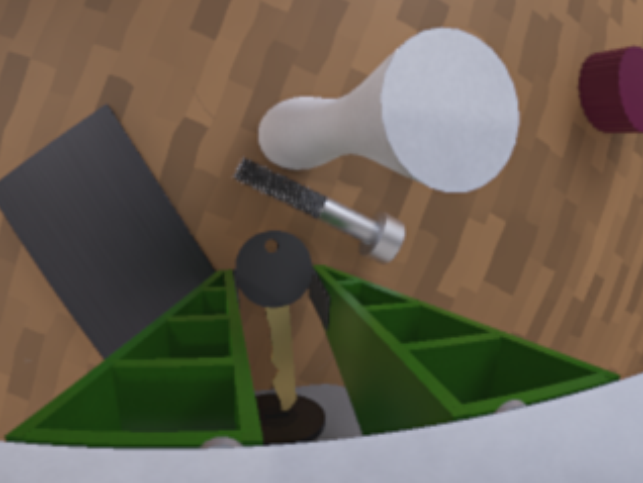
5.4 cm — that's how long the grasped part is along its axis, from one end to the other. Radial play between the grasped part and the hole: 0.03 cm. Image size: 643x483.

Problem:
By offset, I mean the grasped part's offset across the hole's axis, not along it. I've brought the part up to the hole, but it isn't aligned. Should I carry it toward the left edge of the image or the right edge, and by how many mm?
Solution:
The left edge, 2.5 mm
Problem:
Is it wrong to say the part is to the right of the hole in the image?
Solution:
No
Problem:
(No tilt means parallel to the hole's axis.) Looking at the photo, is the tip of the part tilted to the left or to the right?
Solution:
To the right.
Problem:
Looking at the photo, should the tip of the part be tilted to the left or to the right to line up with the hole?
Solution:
To the left.
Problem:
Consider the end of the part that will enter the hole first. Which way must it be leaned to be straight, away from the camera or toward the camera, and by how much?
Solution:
Away from the camera, 13°
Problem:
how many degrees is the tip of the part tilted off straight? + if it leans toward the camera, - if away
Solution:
+13°
